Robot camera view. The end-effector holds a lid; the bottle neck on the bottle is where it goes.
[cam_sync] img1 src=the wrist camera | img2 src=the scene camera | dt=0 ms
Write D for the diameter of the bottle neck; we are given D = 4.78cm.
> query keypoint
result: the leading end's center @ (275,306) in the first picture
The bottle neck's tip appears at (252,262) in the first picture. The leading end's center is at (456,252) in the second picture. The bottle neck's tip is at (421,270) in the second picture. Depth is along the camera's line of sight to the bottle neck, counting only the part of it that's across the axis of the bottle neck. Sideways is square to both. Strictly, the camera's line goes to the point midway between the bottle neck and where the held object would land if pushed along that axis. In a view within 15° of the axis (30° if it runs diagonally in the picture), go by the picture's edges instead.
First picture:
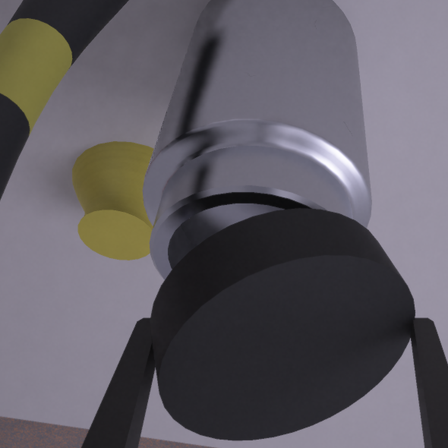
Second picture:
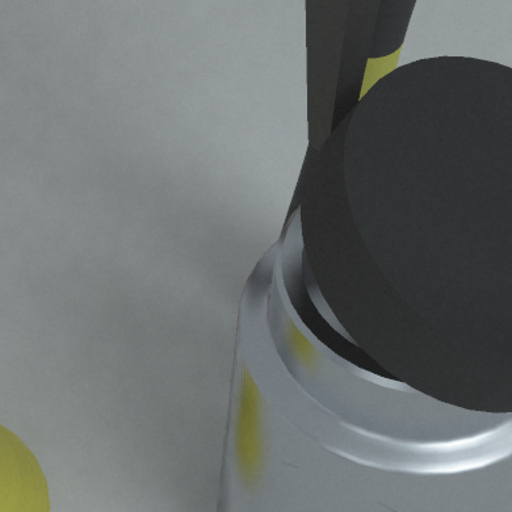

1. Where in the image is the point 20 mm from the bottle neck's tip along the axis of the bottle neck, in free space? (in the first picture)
(244,337)
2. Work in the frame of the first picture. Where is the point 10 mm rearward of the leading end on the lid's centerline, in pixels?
(289,340)
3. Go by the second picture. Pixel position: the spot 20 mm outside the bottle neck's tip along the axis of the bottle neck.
(443,189)
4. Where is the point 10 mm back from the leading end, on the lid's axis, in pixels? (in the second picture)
(491,221)
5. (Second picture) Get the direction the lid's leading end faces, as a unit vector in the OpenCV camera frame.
[-0.30, 0.47, 0.83]
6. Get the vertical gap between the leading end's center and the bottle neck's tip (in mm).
11.2 mm
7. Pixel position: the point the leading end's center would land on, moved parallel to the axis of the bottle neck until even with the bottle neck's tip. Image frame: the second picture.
(443,295)
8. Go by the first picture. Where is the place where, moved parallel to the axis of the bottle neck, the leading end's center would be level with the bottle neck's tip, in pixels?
(278,266)
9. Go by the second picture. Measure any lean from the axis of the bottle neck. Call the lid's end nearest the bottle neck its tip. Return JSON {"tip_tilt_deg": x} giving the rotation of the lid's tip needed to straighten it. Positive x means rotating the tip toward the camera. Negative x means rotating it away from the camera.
{"tip_tilt_deg": 3}
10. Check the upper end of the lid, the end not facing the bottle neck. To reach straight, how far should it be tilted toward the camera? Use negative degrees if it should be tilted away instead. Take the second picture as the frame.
-3°
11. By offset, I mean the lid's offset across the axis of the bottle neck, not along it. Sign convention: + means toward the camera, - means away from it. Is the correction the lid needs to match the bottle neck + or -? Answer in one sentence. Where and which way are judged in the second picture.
The correction is -.
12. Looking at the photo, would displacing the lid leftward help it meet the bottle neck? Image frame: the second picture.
Yes
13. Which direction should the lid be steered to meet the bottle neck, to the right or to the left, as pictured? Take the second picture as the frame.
It should be steered to the left.
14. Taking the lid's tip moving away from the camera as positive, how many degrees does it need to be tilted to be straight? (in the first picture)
-10°
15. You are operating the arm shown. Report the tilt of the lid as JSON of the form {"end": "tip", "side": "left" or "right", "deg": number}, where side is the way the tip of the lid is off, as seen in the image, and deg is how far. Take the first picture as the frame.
{"end": "tip", "side": "left", "deg": 19}
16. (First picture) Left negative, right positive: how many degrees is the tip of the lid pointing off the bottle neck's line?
-19°
